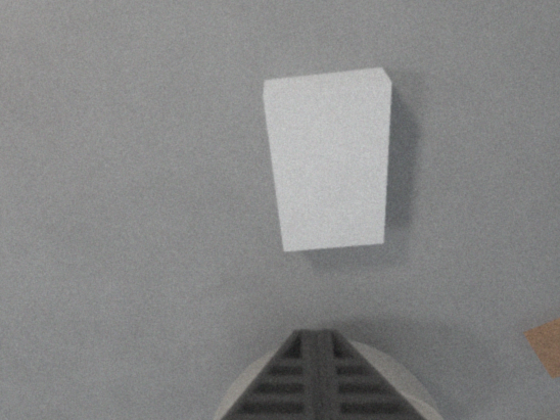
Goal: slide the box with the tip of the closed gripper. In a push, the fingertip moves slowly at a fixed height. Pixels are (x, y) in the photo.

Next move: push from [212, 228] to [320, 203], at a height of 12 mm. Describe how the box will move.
It slides, and turns counterclockwise by about 25° (seen from above).

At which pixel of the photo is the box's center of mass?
[328, 167]

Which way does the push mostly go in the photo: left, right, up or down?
right
